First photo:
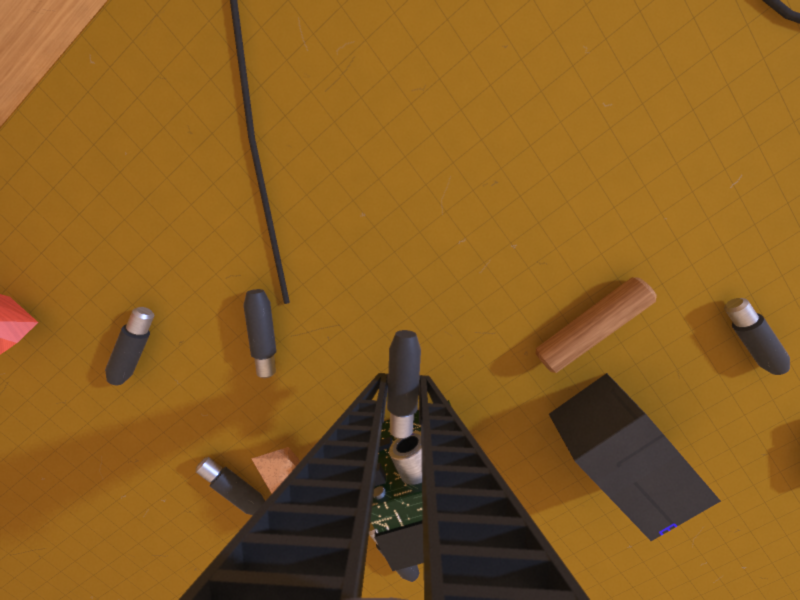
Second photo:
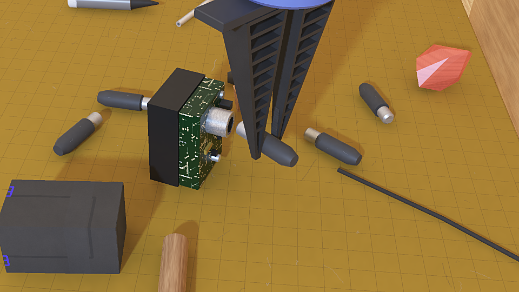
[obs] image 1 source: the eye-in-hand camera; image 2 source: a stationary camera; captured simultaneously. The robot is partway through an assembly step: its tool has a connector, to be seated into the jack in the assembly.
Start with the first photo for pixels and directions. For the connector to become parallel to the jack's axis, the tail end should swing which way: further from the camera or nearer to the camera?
Further
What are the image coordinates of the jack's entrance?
(407,444)
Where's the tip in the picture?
(400,433)
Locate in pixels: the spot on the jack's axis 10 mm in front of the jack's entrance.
(399,427)
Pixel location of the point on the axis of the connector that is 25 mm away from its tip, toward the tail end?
(403,386)
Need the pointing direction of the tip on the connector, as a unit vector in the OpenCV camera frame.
[-0.04, 0.95, 0.30]
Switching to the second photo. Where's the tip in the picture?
(239,126)
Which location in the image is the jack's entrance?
(230,124)
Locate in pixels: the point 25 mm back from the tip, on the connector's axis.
(266,143)
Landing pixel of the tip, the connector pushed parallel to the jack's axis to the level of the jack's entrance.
(230,124)
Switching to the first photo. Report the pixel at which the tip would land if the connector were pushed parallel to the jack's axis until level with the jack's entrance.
(406,444)
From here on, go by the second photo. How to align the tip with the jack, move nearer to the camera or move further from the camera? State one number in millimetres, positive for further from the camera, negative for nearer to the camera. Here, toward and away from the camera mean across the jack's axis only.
-0.5
